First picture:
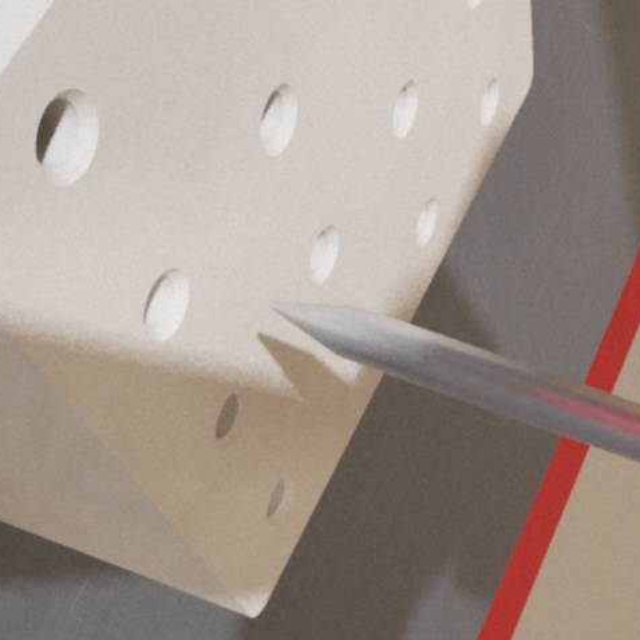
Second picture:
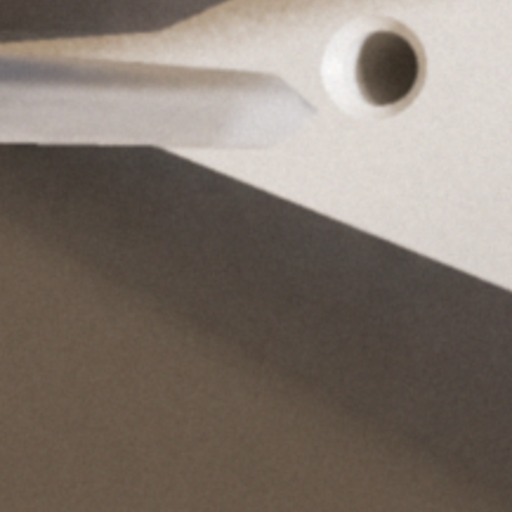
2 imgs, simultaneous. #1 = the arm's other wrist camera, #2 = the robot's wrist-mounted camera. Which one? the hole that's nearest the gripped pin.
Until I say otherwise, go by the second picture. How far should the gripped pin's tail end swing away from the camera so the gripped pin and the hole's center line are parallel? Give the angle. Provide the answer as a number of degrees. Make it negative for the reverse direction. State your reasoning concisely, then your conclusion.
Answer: If it were straight, the gripped pin would be seen about 24° from end-on
It's seen about 25° from end-on
Its tail end leans 25 - 24 = 1° away from the camera, so its leading end points towards the camera
=> -1

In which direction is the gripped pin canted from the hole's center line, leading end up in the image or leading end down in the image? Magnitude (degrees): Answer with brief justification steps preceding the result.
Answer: Leading end at (313, 113)
30 mm back along its center line: (65, 101)
If it were straight, that would be at (78, 100)
The difference has a component of 1.8 px down in the image
At about 18.15 px/mm, that's 1.8 / 18.15 = 0.1 mm
Its tail end leans asin(0.1 / 30) = 0° that way
=> 0°

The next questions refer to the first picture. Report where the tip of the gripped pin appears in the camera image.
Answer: (273, 305)

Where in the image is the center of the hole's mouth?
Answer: (166, 305)

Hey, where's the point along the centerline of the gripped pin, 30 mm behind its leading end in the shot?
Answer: (581, 412)

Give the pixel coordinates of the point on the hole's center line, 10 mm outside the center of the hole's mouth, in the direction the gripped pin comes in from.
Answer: (264, 339)

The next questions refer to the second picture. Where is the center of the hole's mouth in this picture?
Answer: (374, 67)

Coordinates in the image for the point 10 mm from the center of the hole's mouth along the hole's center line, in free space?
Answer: (310, 62)

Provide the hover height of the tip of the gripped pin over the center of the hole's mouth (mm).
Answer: 9.6 mm

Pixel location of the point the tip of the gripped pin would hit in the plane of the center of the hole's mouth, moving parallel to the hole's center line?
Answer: (373, 116)

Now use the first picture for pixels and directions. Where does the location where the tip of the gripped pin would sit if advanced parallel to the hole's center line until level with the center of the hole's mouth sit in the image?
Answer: (180, 273)

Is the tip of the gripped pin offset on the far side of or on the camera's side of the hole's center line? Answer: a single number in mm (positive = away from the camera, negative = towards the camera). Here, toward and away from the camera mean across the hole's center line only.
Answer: 0.6

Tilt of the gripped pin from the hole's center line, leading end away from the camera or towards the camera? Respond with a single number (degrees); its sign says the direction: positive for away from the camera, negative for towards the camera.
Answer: -1

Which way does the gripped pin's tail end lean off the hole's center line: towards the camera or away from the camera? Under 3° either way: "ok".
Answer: ok
